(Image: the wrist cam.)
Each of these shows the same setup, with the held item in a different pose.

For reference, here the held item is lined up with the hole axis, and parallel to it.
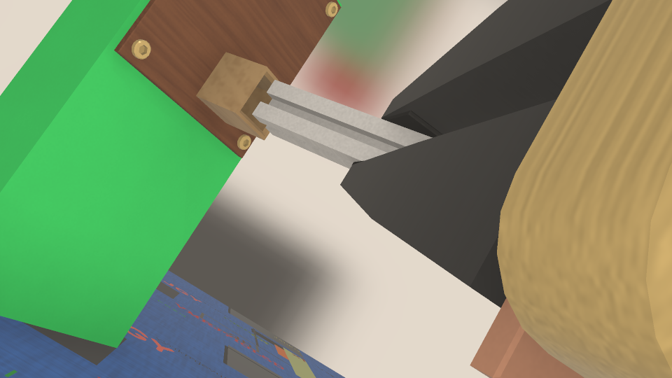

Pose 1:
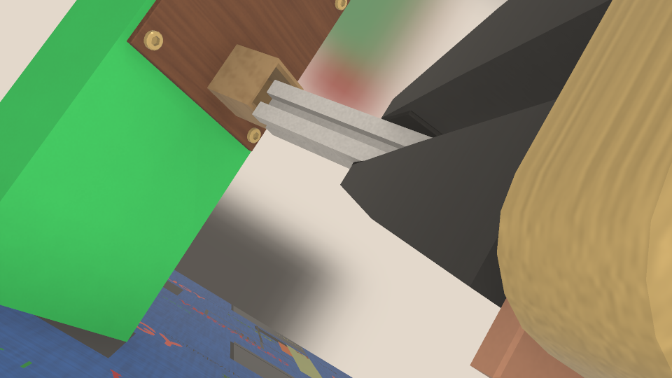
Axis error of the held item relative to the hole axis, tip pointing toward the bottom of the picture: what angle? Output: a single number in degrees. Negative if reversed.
0
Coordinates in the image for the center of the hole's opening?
[277, 96]
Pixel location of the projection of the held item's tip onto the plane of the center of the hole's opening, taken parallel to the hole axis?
[270, 106]

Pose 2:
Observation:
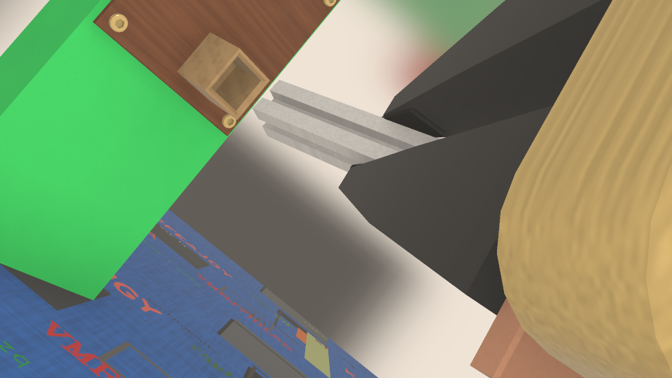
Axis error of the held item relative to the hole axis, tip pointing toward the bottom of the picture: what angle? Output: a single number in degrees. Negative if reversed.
7
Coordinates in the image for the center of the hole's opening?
[238, 85]
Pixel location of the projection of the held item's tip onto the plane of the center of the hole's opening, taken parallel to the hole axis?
[243, 89]
